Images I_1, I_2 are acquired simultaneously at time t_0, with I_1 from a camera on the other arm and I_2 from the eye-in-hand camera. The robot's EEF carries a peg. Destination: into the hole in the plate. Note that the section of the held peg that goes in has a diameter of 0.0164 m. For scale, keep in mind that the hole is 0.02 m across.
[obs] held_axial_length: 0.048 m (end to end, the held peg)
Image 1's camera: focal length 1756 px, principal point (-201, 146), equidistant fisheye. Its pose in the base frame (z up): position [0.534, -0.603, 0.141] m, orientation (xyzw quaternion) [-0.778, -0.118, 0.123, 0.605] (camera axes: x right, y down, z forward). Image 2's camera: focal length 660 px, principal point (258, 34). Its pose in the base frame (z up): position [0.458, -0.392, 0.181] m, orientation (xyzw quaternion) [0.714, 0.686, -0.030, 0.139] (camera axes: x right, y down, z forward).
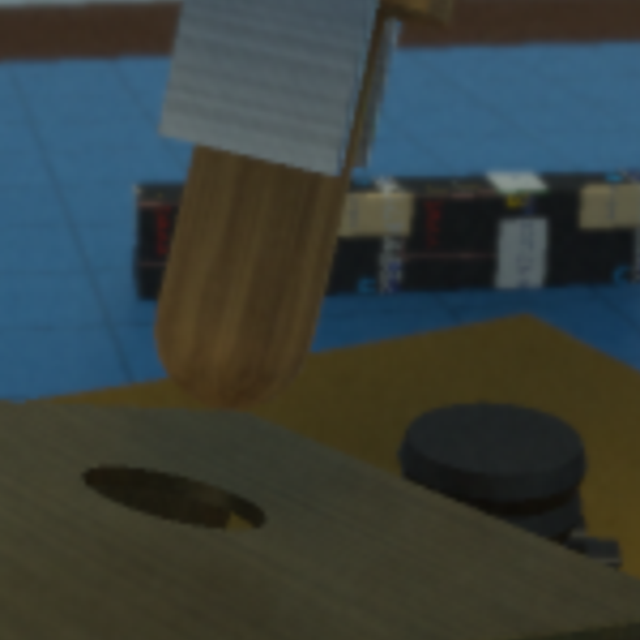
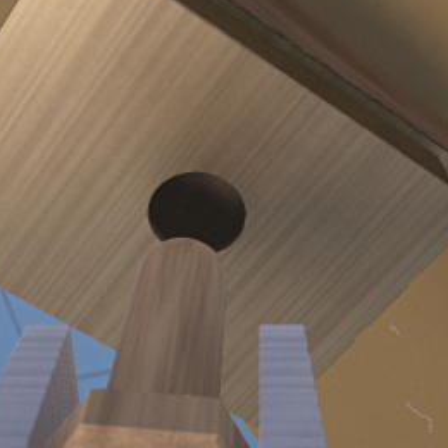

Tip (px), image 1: (215, 405)
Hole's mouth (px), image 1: (175, 497)
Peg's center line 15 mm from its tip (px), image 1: (249, 261)
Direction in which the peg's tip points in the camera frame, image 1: [-0.20, 0.98, 0.09]
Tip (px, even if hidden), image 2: (185, 256)
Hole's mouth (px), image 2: (196, 214)
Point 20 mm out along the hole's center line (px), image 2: (186, 282)
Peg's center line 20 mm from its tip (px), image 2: (172, 337)
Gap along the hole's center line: 10.6 mm
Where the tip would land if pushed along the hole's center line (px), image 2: (190, 222)
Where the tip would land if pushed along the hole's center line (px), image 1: (189, 504)
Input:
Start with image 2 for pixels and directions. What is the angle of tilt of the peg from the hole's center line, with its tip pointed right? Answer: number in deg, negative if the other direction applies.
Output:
0.0
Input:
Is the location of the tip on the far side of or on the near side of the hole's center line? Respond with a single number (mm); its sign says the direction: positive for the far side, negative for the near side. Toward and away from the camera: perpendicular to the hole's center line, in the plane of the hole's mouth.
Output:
2.1
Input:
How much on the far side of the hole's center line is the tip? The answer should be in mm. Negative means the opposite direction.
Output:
2.1
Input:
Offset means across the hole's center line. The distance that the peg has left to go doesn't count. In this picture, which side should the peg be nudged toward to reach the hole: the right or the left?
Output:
It should be nudged toward the right.
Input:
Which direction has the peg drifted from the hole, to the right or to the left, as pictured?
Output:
It has drifted to the left.
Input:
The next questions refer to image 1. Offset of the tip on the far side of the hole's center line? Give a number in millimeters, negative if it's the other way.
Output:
-1.5
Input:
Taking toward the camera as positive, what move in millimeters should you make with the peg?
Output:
-1.5 mm
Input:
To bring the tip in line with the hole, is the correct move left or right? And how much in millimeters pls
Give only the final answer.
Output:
1.7 mm left
